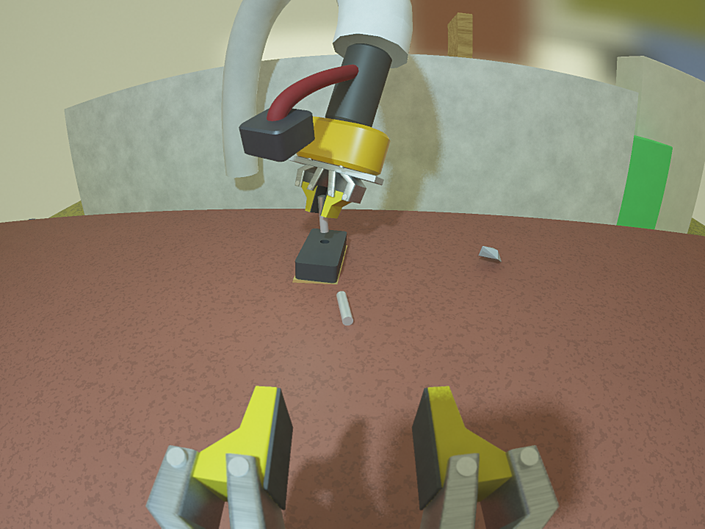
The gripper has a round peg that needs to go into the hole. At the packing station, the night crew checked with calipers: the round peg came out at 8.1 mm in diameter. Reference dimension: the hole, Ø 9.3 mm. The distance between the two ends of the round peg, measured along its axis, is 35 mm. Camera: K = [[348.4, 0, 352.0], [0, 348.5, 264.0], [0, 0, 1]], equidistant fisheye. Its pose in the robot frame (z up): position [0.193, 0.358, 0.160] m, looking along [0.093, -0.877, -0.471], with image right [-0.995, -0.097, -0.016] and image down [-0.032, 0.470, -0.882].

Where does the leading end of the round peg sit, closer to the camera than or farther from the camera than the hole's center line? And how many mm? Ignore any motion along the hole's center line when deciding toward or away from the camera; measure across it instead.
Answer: Can't tell exactly from this view: somewhere between 8.0 mm closer and 3.0 mm farther. I'd look again from closer, or from another side.

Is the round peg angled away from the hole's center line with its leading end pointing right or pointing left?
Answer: right

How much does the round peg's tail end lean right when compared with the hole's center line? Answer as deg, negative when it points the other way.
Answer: -6

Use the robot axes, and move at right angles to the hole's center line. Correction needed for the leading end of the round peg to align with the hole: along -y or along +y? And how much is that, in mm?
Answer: Unclear from this view: probably between 10.0 mm -y and 0.0 mm. I'd look again from closer, or from another side.

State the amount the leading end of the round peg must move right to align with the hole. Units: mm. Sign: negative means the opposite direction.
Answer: 0.5

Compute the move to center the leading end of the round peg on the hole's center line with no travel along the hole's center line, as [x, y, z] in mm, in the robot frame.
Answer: [-0.3, -1.3, 0.0]

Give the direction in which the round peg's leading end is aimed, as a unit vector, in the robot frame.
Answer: [-0.04, 0.06, -1.00]

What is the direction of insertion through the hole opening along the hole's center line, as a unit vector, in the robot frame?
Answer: [0.08, 0.00, -1.00]
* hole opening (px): [324, 241]
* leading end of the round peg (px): [324, 231]
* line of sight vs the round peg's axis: 71°
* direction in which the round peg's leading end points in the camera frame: [0.05, 0.91, 0.42]
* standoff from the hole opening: 11.6 mm
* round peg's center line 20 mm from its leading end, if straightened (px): [325, 212]
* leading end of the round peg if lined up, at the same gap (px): [325, 230]
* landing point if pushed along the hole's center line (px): [324, 242]
